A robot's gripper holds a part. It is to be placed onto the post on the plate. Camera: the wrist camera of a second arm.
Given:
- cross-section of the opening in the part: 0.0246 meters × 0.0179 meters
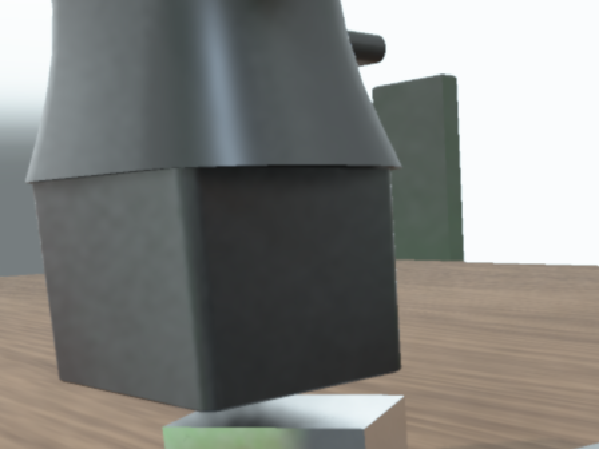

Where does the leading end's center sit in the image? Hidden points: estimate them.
(229, 375)

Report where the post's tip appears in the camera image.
(290, 410)

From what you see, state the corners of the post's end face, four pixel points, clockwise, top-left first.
(162, 427), (230, 395), (404, 395), (364, 428)

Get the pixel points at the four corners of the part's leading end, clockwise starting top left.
(53, 380), (244, 348), (409, 370), (208, 415)

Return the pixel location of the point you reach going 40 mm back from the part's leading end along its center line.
(196, 31)

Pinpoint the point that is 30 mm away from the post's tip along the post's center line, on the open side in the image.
(269, 158)

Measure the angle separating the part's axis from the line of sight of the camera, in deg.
80 degrees

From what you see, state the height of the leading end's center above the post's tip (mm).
4.3 mm

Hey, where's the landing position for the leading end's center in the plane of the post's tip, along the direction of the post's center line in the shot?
(233, 409)

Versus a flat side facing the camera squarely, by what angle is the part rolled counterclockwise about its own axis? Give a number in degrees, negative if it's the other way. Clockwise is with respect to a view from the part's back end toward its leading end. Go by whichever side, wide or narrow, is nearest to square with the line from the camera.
33

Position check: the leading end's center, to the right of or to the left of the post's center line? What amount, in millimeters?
left, 6.9 mm

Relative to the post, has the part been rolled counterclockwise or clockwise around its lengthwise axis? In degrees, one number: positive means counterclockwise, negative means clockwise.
-31

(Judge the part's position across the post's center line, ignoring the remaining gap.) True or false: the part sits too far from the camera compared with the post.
True

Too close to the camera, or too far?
Too far.

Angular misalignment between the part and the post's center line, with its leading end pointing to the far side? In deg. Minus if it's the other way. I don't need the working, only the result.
0
